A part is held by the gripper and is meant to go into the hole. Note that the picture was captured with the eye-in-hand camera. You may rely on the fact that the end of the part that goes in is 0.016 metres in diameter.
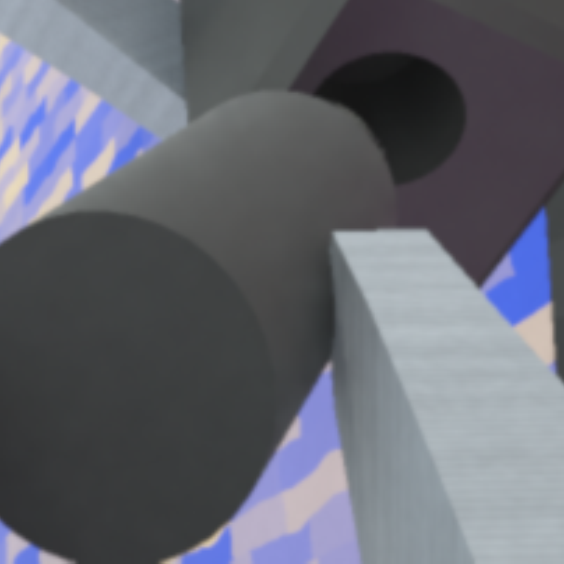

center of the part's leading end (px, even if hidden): [309, 177]
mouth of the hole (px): [385, 121]
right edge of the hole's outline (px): [465, 104]
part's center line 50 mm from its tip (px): [209, 278]
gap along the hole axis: 8.3 mm
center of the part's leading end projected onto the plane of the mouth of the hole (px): [300, 129]

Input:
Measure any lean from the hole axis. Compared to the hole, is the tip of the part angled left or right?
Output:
Right.

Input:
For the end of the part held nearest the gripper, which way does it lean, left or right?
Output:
left

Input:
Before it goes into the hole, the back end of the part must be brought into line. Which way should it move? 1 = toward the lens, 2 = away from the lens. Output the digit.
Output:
2

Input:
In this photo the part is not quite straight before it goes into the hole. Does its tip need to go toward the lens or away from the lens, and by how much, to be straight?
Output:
Toward the lens, 30°
